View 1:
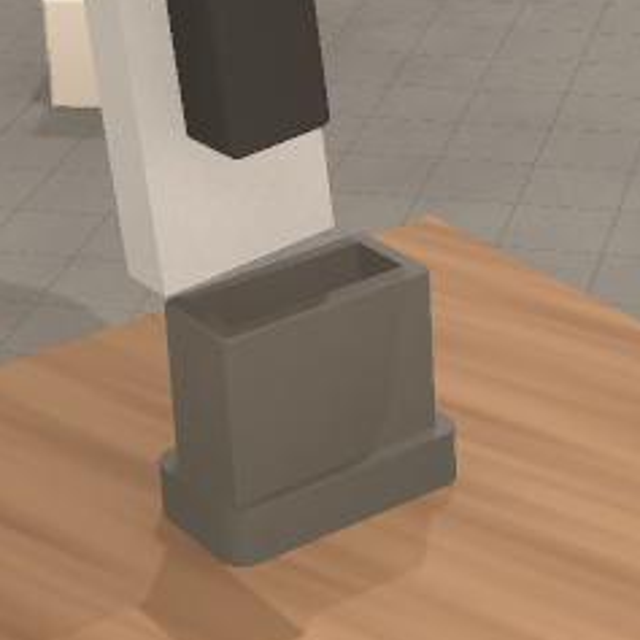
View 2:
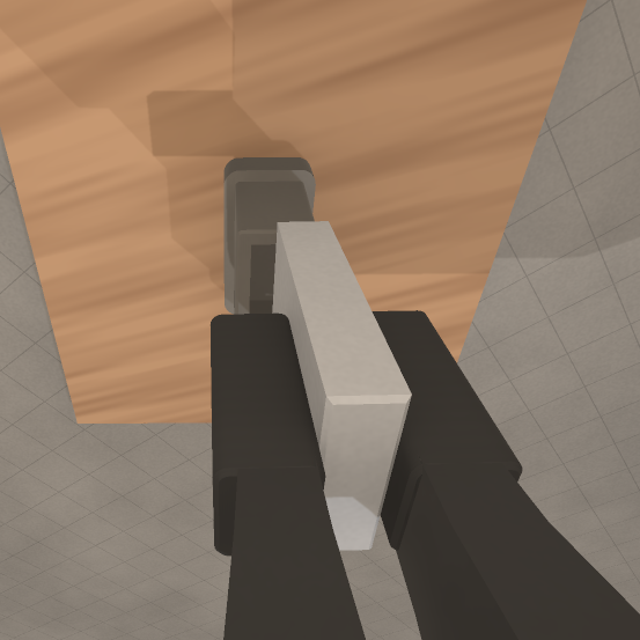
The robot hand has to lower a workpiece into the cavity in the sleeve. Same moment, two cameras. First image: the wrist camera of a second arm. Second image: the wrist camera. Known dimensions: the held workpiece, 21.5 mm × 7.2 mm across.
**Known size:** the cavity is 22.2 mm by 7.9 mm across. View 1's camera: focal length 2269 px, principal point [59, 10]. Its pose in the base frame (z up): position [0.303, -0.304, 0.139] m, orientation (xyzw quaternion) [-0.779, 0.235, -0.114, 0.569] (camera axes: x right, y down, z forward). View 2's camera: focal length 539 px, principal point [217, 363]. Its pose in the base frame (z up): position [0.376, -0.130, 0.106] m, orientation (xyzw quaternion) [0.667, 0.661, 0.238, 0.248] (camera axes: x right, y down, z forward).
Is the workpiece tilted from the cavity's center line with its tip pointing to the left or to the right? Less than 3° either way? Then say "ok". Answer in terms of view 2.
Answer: ok
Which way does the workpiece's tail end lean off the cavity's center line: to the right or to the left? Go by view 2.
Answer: right
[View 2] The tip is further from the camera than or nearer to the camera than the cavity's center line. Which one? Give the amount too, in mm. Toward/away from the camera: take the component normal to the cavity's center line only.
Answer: 5.2 mm nearer
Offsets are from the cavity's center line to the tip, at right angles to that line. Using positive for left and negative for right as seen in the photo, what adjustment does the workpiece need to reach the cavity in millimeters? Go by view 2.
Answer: +4.1 mm
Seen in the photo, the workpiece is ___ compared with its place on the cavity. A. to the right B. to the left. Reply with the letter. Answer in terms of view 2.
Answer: A
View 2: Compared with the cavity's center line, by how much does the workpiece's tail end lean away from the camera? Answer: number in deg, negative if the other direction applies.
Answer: -3
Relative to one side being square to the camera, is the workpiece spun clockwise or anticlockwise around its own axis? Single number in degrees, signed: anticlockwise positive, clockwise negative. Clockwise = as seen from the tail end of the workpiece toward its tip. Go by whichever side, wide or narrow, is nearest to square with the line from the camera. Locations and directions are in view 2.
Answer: -18
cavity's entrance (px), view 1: [297, 283]
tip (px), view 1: [232, 255]
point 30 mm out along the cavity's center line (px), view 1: [280, 17]
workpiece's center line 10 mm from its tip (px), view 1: [220, 169]
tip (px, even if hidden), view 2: [296, 287]
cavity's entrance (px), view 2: [273, 305]
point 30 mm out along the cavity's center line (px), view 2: [290, 442]
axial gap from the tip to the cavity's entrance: 4.1 mm
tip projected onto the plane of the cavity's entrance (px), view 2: [294, 274]
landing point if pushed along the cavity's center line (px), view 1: [235, 289]
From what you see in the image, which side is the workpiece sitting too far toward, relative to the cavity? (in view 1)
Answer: The left
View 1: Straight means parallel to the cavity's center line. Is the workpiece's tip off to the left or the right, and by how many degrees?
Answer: The right, 4°
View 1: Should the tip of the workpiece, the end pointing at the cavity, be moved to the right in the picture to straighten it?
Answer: No
